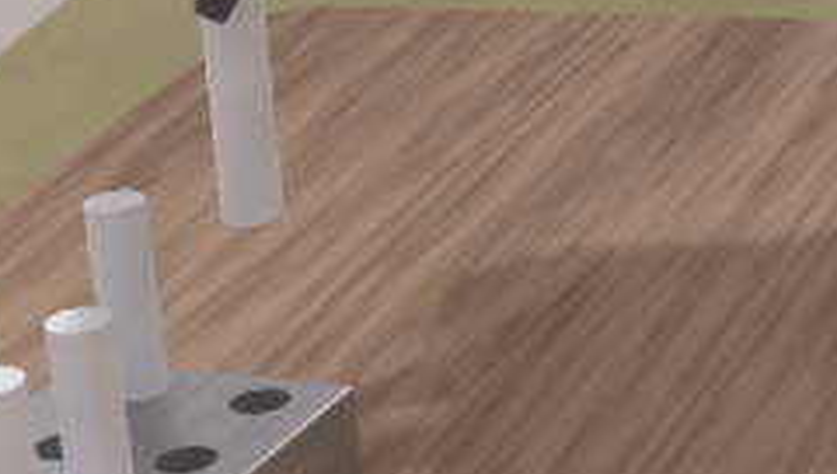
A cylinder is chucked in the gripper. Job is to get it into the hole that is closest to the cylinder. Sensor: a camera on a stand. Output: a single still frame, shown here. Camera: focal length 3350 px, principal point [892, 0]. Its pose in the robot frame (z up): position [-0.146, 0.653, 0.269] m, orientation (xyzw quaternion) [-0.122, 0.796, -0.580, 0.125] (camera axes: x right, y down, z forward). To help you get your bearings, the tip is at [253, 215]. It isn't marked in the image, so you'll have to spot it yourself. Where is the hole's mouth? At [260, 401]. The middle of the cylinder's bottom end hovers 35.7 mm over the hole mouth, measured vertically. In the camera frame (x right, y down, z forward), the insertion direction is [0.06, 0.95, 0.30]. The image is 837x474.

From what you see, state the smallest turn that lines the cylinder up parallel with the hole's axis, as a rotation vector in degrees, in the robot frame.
[0, 1, 0]
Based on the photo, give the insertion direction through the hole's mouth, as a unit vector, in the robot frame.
[0.00, 0.00, -1.00]
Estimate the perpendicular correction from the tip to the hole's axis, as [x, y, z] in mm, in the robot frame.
[0.6, 4.4, 0.0]
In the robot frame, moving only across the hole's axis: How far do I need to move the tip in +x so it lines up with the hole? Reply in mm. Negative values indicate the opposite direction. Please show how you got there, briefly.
Move right ≈ -2.9 mm, along [-0.84, -0.54, 0.00]
Move away from the camera ≈ -3.3 mm, along [0.54, -0.84, 0.00]
x: -2.9 × -0.84 + -3.3 × 0.54 = 0.7 mm
Answer: 0.7
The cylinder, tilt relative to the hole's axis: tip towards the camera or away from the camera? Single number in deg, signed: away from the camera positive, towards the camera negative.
1
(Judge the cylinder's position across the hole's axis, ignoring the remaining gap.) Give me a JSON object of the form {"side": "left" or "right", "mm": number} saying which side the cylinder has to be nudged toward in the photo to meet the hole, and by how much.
{"side": "left", "mm": 2.9}
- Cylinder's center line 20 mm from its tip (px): [242, 113]
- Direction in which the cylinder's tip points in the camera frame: [0.04, 0.95, 0.31]
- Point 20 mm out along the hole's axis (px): [247, 302]
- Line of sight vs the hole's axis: 67 degrees
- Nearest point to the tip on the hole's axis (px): [238, 223]
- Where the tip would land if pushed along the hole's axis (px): [274, 392]
